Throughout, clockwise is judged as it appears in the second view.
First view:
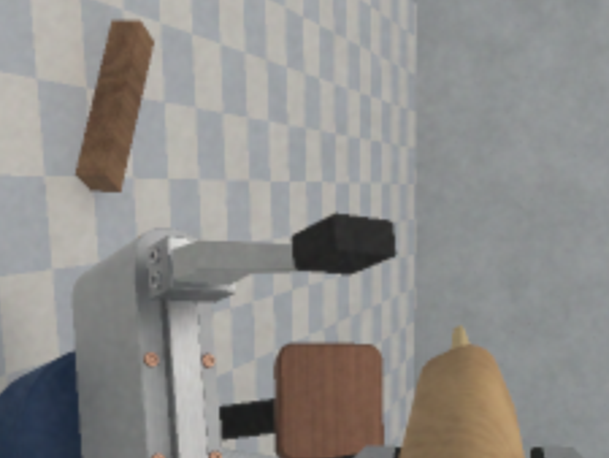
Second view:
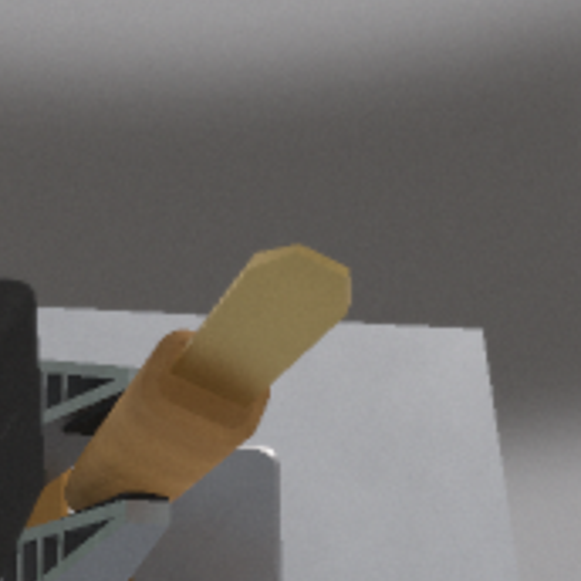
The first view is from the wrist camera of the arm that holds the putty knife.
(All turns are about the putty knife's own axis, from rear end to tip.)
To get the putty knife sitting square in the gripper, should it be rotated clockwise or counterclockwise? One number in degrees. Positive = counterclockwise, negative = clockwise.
+23
